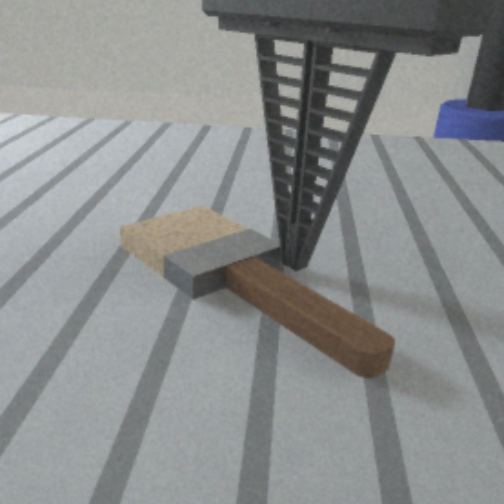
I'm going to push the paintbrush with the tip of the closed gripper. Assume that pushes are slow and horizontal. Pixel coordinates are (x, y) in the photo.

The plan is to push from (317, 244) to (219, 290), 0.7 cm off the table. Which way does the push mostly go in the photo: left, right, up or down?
left

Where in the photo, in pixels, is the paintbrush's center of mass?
(229, 264)

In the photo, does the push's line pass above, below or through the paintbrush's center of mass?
Below it

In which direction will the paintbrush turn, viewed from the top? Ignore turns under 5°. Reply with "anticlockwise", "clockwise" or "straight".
clockwise
